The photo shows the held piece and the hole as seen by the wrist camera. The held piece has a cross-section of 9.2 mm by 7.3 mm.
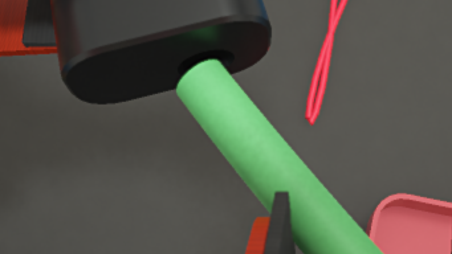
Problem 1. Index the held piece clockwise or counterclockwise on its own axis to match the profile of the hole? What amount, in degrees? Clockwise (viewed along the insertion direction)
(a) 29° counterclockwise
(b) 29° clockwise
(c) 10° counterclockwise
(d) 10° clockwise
d
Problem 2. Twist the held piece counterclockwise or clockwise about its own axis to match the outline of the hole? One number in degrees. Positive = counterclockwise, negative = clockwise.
-10
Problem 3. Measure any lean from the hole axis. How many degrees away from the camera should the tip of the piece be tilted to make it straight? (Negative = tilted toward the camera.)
-6°
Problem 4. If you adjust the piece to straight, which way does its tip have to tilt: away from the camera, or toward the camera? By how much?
Toward the camera, 6 degrees
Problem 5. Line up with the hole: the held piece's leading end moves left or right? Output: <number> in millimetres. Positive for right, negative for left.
1.9
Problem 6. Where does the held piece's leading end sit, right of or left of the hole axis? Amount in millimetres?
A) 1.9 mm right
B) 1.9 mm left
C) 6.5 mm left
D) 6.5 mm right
B
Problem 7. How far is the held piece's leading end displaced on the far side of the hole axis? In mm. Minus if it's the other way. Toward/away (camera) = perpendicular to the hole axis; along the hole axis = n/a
-2.8
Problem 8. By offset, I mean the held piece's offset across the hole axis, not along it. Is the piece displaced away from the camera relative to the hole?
No
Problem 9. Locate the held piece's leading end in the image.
(199, 79)
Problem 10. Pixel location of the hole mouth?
(206, 64)
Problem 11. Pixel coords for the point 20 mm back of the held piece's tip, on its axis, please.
(269, 166)
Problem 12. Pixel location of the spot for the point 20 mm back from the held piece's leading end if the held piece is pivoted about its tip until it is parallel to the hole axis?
(230, 189)
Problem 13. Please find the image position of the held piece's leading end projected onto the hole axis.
(211, 82)
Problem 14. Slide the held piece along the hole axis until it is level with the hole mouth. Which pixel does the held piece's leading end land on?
(194, 60)
